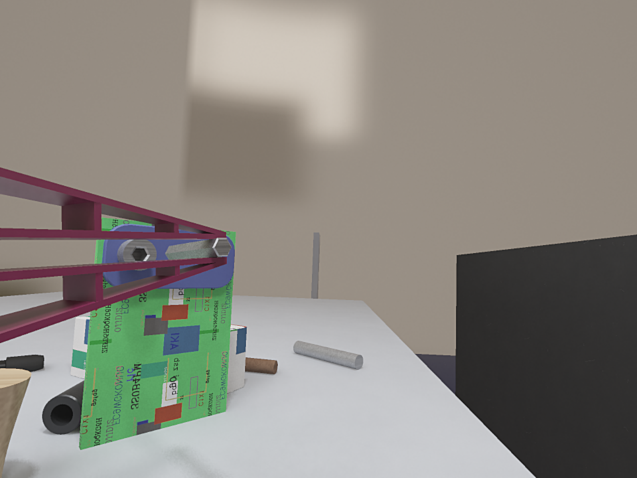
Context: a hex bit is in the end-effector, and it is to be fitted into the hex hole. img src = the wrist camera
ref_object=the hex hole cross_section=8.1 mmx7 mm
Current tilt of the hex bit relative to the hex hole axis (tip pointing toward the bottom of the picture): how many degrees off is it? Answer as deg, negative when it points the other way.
+3
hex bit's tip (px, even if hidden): [173, 253]
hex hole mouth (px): [140, 254]
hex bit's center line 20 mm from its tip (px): [192, 250]
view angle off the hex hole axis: 18°
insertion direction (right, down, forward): [-0.69, 0.03, 0.73]
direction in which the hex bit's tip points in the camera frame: [-0.69, 0.08, 0.72]
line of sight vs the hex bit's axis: 22°
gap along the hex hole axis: 43 mm
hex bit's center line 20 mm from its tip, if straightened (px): [192, 253]
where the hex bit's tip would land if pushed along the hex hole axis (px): [141, 253]
